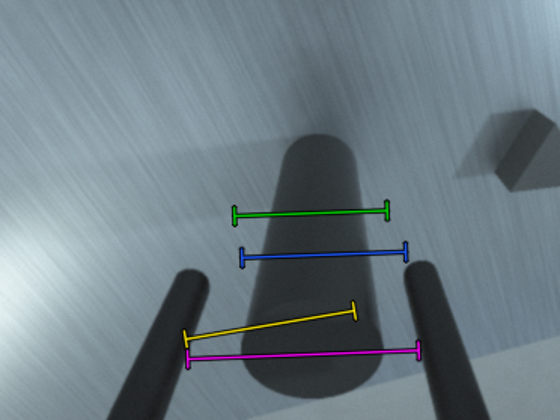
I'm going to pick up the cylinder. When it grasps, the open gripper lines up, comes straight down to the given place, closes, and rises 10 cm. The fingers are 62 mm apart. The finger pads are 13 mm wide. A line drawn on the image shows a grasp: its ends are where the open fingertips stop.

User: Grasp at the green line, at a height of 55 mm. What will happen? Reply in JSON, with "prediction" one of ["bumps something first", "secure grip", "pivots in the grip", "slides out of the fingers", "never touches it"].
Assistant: {"prediction": "secure grip"}
